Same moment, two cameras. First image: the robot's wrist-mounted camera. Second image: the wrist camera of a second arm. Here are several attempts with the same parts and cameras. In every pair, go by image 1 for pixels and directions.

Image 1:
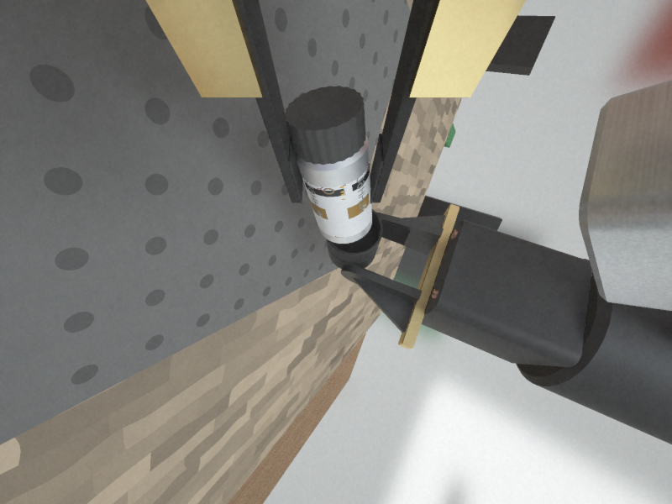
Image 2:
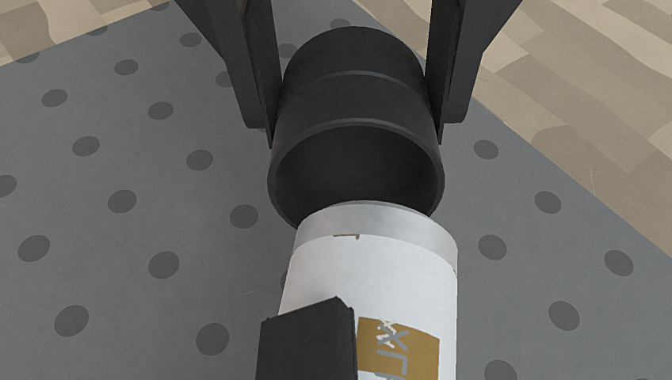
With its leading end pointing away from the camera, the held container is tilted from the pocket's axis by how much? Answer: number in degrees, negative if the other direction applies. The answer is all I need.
-12.1
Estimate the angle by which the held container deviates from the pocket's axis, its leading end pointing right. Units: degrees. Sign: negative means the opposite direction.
+7.7
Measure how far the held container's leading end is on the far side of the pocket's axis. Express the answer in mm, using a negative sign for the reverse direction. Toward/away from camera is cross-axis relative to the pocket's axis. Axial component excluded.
-2.0
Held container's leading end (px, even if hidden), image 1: [345, 224]
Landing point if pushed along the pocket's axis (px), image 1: [345, 230]

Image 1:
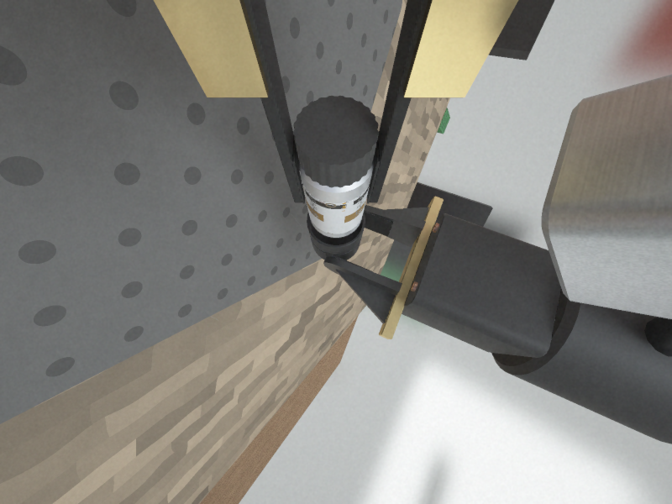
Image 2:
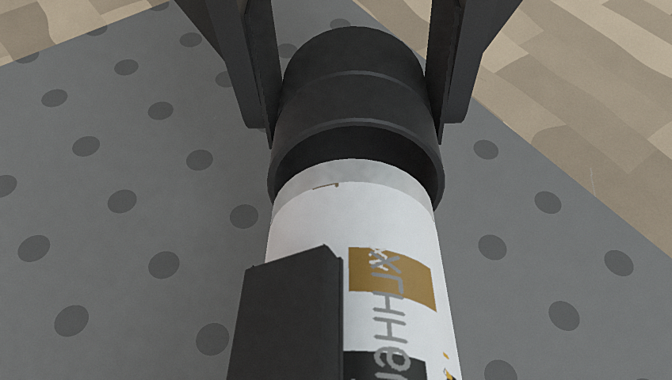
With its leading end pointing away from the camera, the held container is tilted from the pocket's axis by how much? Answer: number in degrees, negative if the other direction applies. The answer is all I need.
-0.1
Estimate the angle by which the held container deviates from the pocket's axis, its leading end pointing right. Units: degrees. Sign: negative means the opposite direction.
0.0
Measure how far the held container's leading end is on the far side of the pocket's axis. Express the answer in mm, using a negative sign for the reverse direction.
+0.8
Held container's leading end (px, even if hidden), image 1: [335, 214]
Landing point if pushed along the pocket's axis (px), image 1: [335, 218]

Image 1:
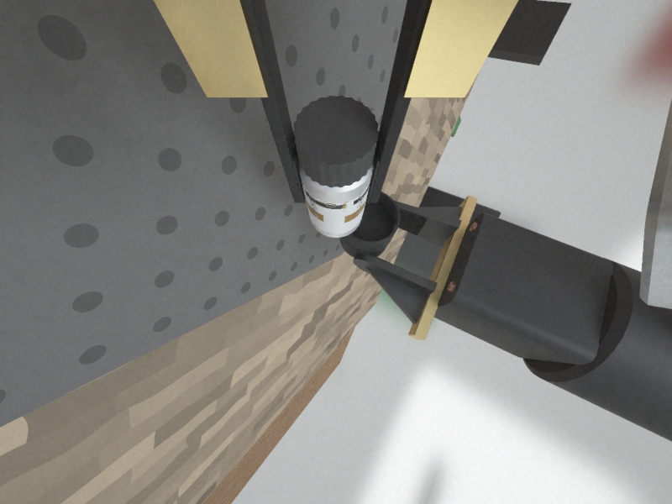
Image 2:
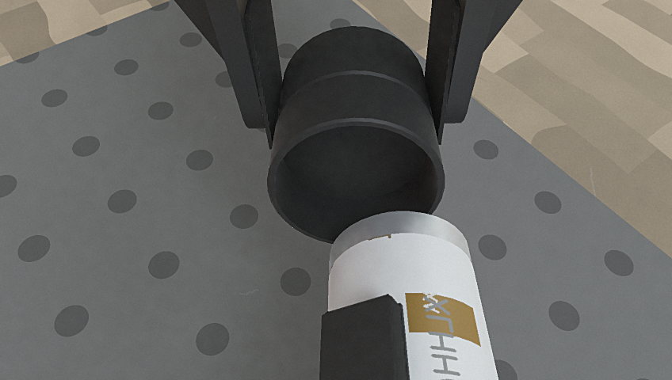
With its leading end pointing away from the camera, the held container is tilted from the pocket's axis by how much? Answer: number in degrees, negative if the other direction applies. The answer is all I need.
0.0
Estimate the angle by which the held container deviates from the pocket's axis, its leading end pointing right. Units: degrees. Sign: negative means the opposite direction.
0.0
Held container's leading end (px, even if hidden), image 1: [335, 214]
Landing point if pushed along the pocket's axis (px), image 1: [335, 215]

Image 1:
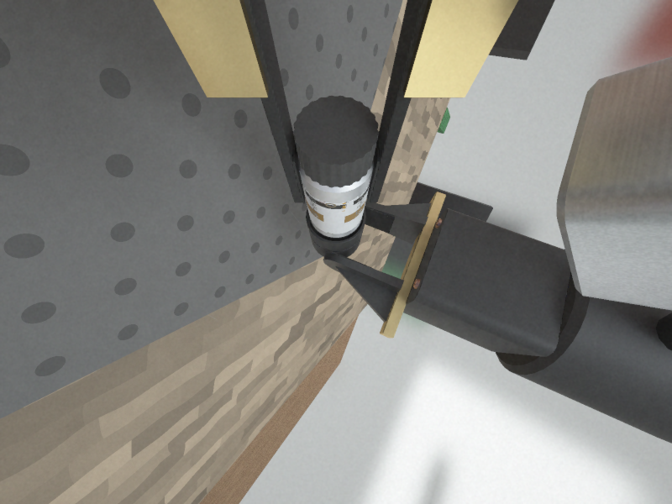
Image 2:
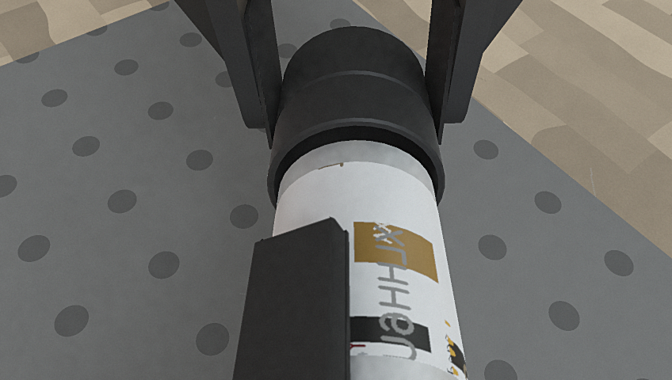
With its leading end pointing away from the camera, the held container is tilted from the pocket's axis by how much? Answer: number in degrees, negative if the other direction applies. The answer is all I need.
0.0
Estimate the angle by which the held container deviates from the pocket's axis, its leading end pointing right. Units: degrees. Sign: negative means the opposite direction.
0.0
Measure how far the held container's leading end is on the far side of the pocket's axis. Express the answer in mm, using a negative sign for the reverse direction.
0.0
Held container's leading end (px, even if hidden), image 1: [335, 214]
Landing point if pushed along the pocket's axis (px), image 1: [335, 215]

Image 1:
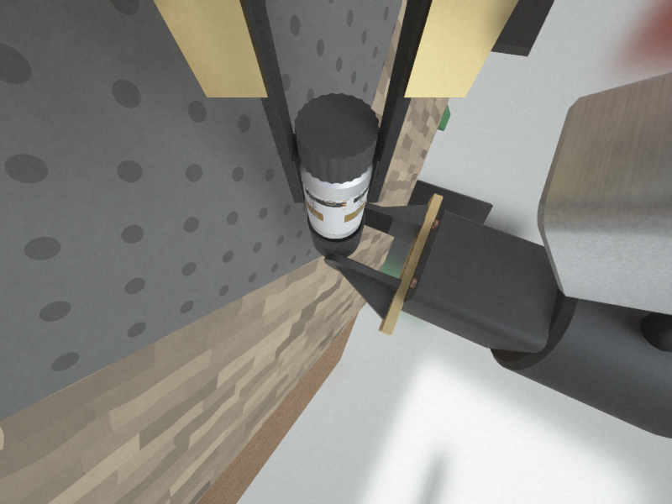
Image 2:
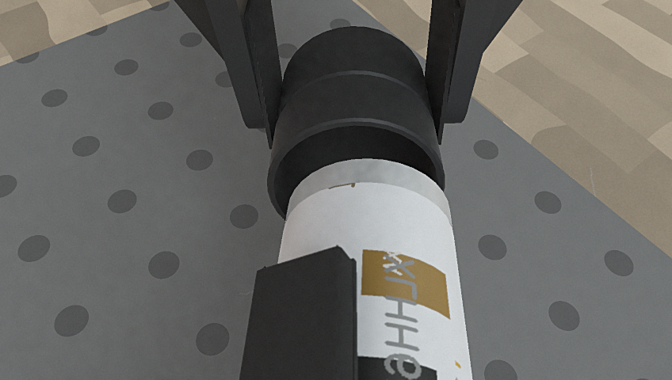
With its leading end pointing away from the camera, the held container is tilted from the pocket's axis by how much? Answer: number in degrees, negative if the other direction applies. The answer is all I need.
-3.0
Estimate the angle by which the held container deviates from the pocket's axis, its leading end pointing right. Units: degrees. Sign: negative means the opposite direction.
-0.6
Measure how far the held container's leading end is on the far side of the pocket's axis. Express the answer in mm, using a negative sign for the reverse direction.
-2.0
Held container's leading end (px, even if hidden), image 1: [335, 216]
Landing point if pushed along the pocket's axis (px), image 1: [335, 220]
